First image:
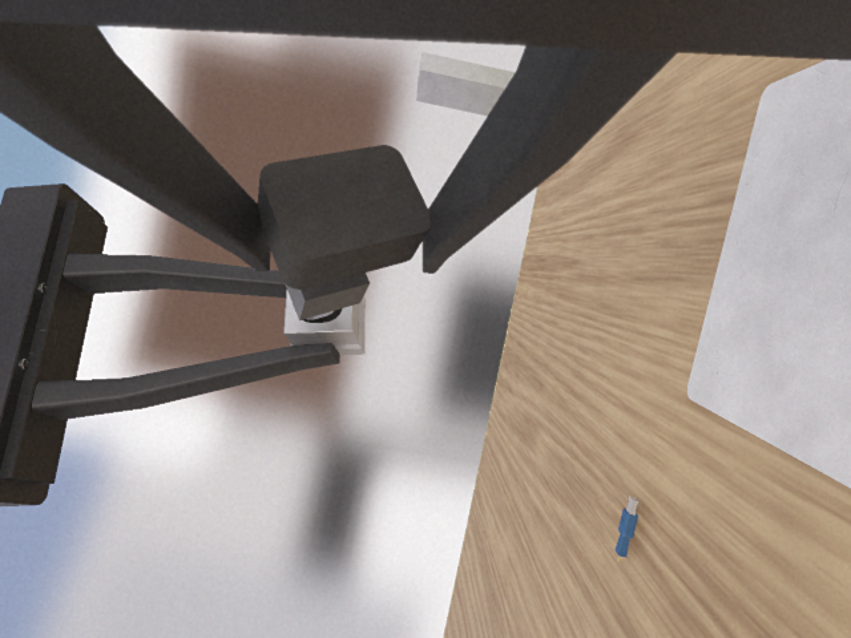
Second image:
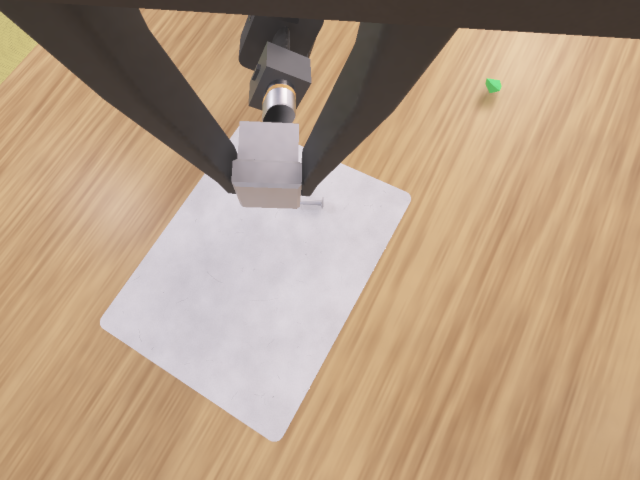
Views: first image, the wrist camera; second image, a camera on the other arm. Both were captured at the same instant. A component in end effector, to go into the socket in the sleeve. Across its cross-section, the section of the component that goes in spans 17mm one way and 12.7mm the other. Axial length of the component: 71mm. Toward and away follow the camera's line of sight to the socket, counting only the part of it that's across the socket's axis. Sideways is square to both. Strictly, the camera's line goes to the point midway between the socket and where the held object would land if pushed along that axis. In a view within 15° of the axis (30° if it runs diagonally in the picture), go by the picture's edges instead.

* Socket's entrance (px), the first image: [319, 305]
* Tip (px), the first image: [314, 303]
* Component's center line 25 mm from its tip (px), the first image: [324, 274]
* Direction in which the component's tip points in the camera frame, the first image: [-0.30, 0.40, 0.86]
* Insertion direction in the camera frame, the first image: [0.03, 0.38, 0.93]
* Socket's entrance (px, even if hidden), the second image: [271, 137]
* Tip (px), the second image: [278, 118]
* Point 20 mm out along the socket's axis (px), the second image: [272, 93]
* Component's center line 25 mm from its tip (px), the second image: [279, 79]
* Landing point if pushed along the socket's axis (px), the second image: [278, 137]
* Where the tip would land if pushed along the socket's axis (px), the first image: [319, 312]
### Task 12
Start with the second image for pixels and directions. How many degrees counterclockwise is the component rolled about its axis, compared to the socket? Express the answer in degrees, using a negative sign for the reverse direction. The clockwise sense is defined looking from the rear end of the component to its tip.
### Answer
+23
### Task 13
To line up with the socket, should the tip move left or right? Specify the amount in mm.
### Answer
Left, 3.0 mm
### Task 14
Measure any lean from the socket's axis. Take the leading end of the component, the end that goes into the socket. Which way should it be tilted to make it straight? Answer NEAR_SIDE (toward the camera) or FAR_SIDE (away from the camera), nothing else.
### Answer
FAR_SIDE
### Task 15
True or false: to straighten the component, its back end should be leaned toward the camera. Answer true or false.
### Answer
true
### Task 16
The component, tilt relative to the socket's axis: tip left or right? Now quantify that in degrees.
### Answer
Right, 1 degree
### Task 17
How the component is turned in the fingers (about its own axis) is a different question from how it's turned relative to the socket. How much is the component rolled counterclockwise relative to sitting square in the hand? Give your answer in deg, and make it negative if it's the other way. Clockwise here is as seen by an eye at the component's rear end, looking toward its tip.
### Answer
+23
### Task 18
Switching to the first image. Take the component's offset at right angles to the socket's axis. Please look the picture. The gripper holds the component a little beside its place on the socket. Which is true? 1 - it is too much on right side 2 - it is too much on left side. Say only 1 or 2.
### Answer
2
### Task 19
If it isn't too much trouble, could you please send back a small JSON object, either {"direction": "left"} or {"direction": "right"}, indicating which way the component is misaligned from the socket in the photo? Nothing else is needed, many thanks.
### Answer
{"direction": "left"}
